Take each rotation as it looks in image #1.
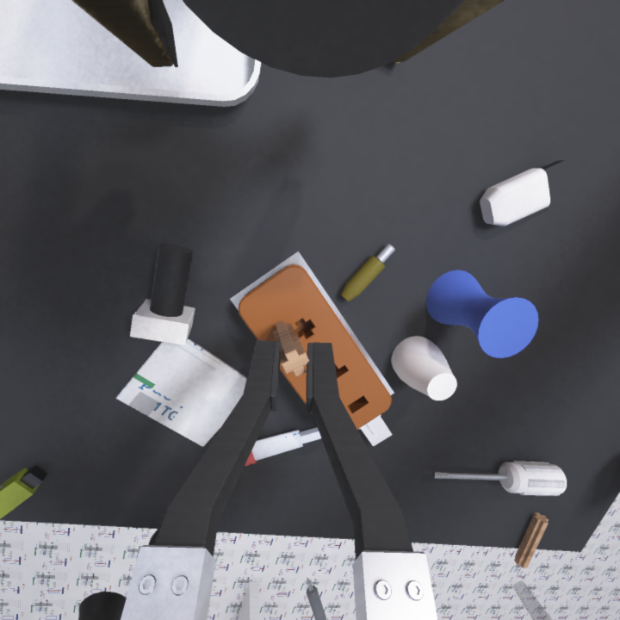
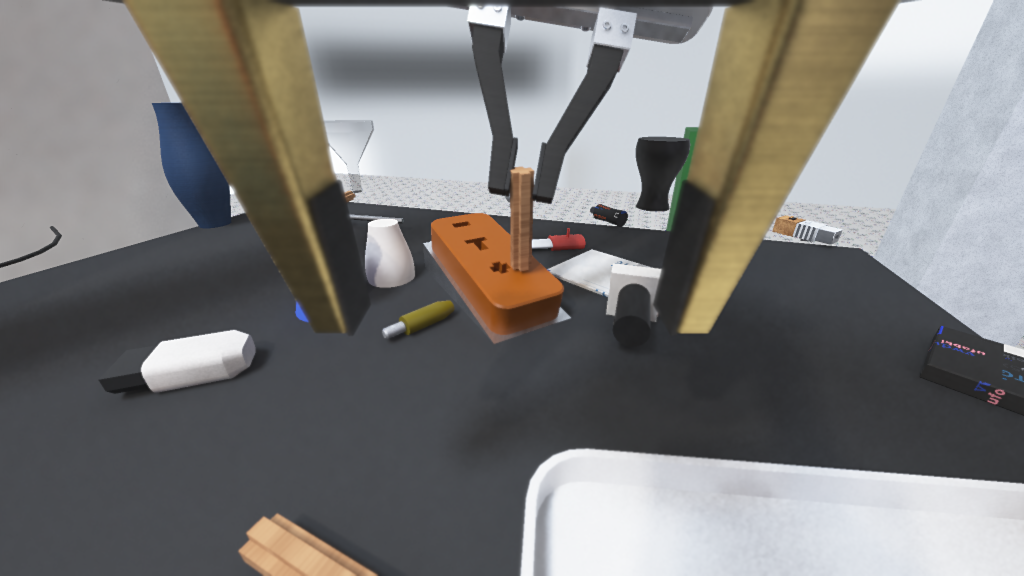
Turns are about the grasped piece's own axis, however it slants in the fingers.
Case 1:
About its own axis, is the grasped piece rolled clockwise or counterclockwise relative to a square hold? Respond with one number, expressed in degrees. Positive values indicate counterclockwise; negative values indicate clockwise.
26
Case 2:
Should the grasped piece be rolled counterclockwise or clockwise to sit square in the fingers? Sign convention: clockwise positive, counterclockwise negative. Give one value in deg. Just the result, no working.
26
